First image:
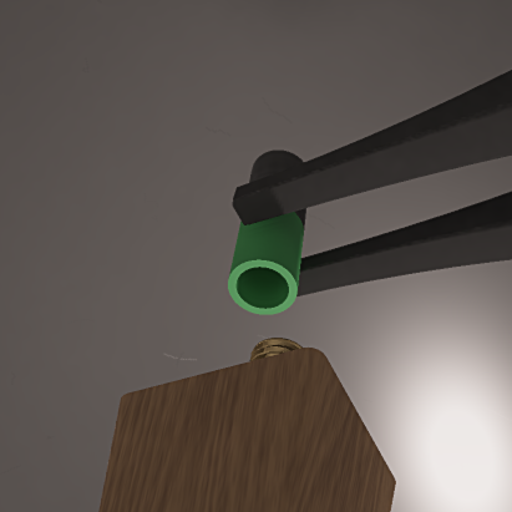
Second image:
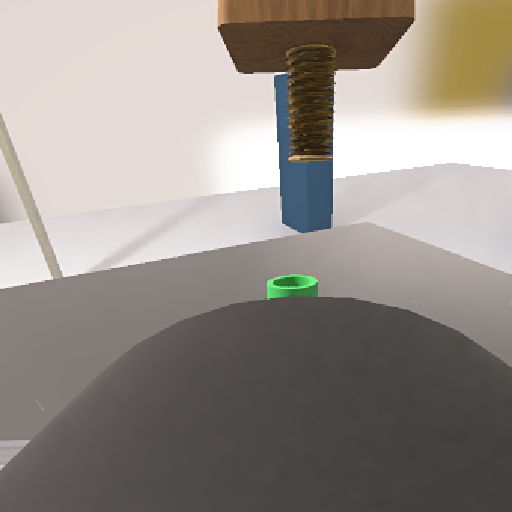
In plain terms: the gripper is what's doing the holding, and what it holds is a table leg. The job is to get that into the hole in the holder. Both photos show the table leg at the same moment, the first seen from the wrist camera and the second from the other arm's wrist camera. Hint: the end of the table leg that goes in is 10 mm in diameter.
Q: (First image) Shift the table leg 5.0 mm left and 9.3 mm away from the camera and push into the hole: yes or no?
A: No. Swing the table leg's tail end 3° right, pivoting on its leading end. Then make that move, and push it straight in.
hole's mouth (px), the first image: [262, 288]
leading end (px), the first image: [280, 358]
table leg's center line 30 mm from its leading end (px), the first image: [252, 503]
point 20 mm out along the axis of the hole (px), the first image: [251, 357]
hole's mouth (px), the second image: [291, 281]
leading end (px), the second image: [310, 160]
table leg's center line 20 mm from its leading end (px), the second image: [311, 44]
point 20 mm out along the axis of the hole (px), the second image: [288, 202]
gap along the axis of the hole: 28.8 mm
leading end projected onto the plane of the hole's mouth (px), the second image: [313, 290]
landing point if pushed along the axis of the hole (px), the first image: [293, 254]
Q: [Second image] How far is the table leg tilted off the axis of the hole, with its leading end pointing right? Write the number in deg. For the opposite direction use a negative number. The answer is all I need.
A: -1
